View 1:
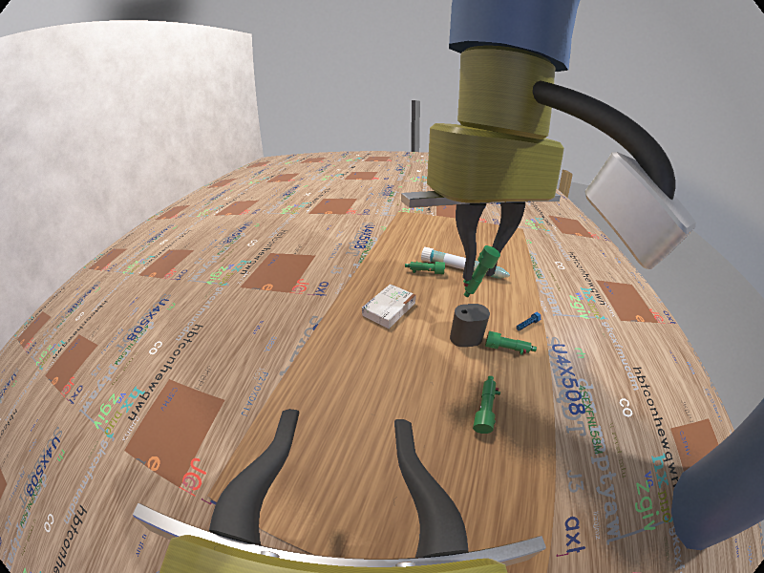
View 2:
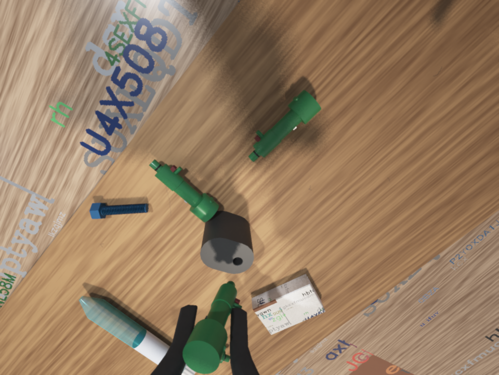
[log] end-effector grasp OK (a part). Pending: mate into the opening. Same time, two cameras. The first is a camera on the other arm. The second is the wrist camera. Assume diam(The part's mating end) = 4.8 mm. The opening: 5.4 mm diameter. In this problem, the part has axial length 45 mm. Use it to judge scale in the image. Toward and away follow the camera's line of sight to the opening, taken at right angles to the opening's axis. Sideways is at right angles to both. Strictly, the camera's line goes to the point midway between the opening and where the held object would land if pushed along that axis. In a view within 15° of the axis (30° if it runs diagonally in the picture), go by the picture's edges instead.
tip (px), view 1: (466, 295)
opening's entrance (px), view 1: (464, 311)
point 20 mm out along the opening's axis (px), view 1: (468, 292)
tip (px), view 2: (230, 284)
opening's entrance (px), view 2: (237, 261)
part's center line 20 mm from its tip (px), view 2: (220, 310)
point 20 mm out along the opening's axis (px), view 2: (238, 288)
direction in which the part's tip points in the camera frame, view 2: [0.17, -0.19, 0.97]
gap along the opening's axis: 12 mm
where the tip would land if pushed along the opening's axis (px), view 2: (230, 269)
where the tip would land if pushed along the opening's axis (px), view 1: (464, 306)
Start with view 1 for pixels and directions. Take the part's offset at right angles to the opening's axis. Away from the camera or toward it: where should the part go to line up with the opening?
Toward it
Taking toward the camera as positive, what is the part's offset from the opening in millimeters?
-7 mm
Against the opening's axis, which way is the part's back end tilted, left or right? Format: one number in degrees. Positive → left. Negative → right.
-17
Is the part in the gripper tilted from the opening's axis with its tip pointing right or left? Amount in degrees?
17 degrees left
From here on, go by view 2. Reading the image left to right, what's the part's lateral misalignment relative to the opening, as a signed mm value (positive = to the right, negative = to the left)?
-4 mm
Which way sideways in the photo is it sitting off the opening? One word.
left
